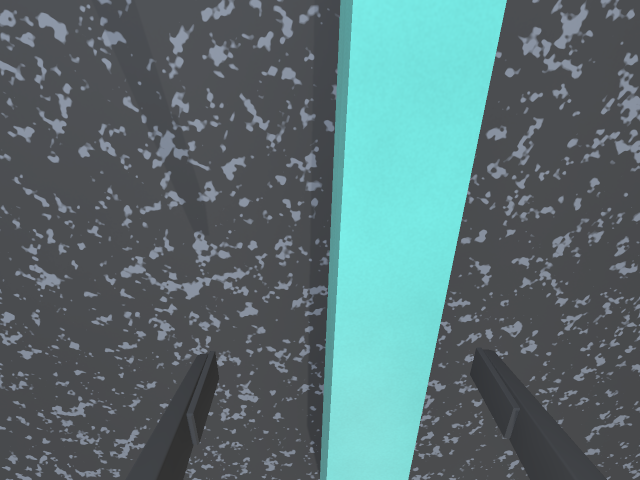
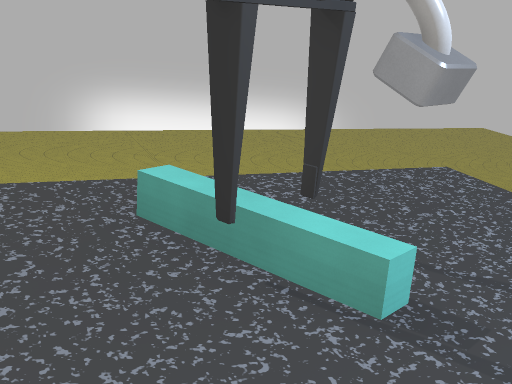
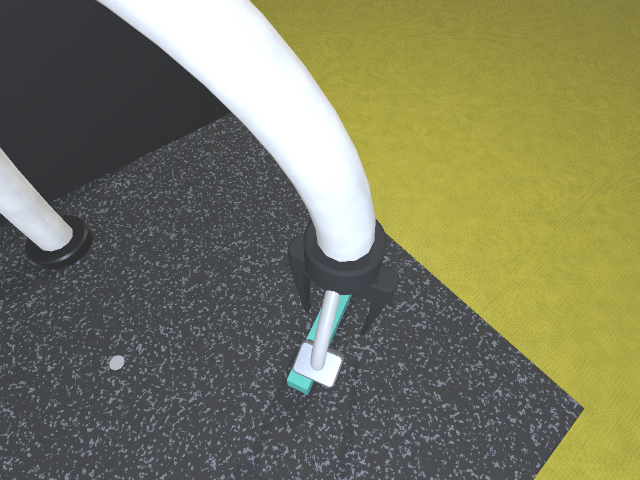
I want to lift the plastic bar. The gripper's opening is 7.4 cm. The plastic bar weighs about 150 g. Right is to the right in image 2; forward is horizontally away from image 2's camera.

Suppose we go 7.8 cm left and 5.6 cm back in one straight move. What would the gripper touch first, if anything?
The plastic bar
